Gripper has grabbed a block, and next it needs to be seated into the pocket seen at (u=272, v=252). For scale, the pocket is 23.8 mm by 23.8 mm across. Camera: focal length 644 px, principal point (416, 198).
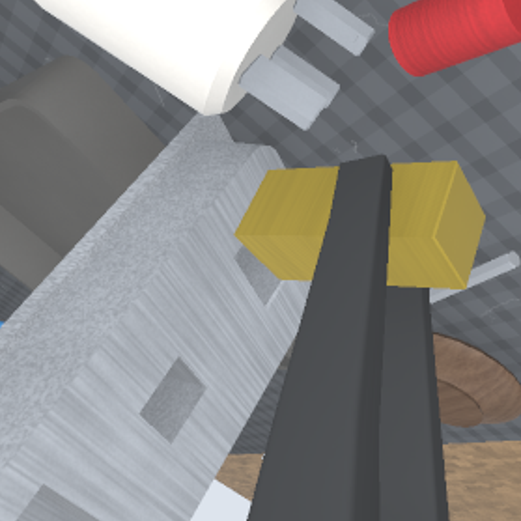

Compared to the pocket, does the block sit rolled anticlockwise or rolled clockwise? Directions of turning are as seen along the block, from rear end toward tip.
anticlockwise
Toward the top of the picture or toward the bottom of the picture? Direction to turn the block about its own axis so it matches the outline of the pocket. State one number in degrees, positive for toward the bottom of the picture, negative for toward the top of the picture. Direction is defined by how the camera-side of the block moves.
-7
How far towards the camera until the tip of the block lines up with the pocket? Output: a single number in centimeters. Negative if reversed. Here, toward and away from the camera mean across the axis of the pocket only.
-3.2
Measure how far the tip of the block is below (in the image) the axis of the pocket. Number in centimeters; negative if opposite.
-0.8
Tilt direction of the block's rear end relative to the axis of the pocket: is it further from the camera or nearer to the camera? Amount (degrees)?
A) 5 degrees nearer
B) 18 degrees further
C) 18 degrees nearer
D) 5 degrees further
A
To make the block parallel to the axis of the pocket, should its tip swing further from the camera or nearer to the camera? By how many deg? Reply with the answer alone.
5 degrees nearer
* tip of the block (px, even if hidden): (272, 225)
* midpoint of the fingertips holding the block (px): (386, 204)
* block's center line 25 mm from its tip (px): (355, 225)
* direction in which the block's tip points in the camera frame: [-0.88, 0.02, 0.47]
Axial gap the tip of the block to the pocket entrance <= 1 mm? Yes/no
no
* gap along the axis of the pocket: 2.1 cm
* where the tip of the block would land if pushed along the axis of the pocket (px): (206, 214)
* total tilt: 8 degrees
